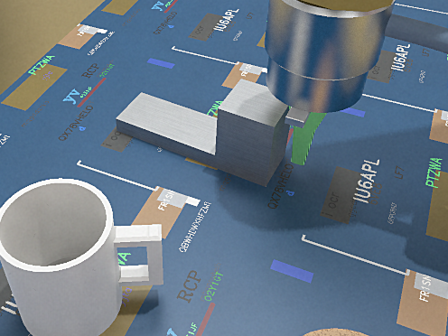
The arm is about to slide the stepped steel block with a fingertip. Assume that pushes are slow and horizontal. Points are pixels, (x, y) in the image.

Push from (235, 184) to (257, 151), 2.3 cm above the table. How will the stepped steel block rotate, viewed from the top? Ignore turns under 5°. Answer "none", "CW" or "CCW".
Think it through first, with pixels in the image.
In the image, it goes mostly up.
The center of mass is at (226, 131).
The push's line passes right of the center of mass.
Pushing up, right of the center of mass, turns it counterclockwise.
Answer: CCW
